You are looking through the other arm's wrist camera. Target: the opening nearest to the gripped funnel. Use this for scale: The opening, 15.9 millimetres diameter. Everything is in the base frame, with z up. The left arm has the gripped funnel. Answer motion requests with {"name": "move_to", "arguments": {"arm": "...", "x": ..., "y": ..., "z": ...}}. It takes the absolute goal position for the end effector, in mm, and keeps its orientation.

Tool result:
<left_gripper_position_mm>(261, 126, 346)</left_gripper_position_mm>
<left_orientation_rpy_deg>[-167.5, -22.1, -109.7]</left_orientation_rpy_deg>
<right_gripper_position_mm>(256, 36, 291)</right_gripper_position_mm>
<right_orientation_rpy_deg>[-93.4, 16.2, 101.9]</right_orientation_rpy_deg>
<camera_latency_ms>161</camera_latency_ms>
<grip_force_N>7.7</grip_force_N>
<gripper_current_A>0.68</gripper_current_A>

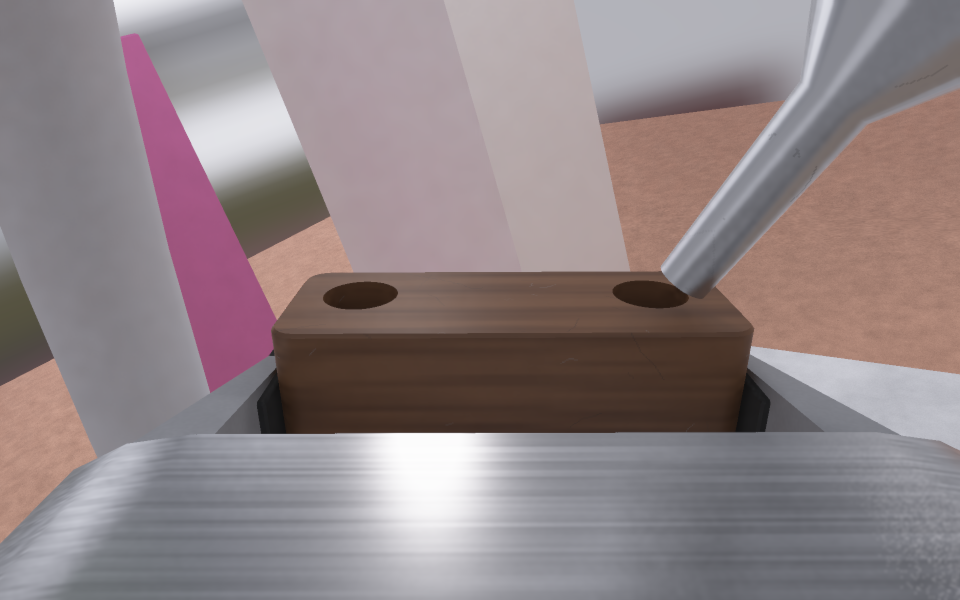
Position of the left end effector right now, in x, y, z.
(261, 126, 346)
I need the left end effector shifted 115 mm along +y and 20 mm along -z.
{"name": "move_to", "arguments": {"arm": "left", "x": 261, "y": 241, "z": 326}}
